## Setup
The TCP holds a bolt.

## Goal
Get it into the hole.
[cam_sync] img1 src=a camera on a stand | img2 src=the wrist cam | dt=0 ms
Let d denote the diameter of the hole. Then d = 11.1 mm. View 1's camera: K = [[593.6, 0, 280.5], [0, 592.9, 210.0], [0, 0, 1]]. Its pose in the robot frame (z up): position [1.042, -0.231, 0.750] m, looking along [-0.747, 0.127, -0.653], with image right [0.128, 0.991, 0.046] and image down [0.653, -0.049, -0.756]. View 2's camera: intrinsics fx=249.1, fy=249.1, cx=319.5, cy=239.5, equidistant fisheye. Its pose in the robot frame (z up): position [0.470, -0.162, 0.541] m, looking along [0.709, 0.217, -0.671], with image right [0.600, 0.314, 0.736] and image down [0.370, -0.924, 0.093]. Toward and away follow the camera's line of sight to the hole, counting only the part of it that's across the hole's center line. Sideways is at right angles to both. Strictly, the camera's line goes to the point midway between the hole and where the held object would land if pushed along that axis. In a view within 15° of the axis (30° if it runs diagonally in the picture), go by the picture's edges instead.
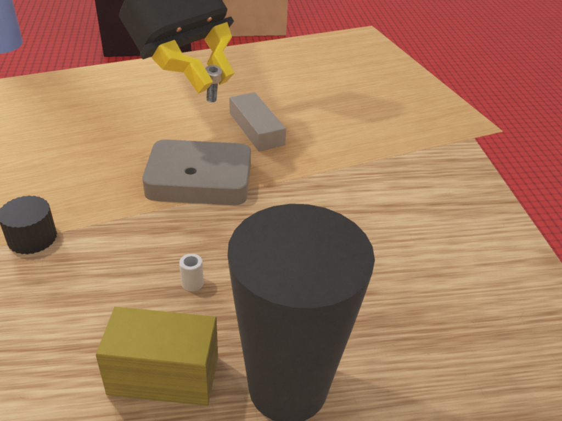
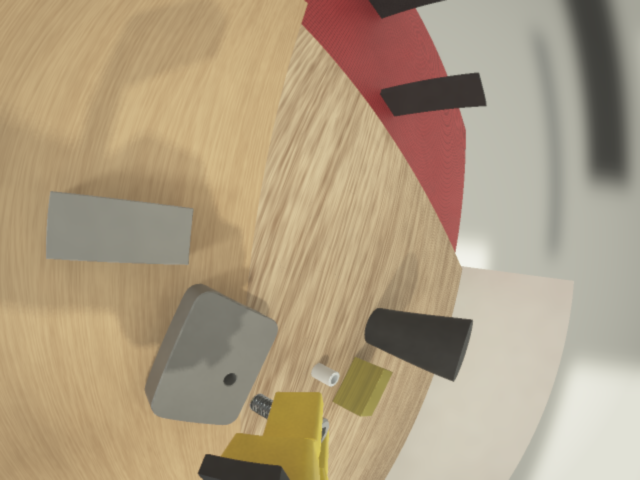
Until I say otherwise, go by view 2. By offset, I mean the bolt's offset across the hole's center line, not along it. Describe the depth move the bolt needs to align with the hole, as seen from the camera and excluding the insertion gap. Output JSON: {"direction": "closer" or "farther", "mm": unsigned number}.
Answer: {"direction": "farther", "mm": 36.6}
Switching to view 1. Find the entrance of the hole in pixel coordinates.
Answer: x=190, y=170
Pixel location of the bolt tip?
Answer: x=211, y=99
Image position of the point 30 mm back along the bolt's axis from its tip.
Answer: x=213, y=73
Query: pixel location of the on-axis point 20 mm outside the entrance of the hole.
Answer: x=189, y=153
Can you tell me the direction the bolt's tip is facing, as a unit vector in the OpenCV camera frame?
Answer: [-0.14, 0.62, 0.77]
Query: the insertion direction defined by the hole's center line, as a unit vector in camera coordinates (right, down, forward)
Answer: [-0.05, 0.76, 0.65]
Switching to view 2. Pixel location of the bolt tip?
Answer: x=256, y=401
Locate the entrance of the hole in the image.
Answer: x=230, y=379
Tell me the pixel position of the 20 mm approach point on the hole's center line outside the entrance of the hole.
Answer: x=245, y=394
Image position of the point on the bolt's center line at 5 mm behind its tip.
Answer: x=264, y=406
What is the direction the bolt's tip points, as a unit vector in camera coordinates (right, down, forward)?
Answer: [-0.86, -0.09, 0.51]
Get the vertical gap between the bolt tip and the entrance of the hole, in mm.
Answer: 61.0 mm
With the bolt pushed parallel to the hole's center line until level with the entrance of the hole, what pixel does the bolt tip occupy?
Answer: x=203, y=348
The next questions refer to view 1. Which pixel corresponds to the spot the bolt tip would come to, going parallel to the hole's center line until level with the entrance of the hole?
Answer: x=213, y=152
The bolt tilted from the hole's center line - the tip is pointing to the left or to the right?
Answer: Left
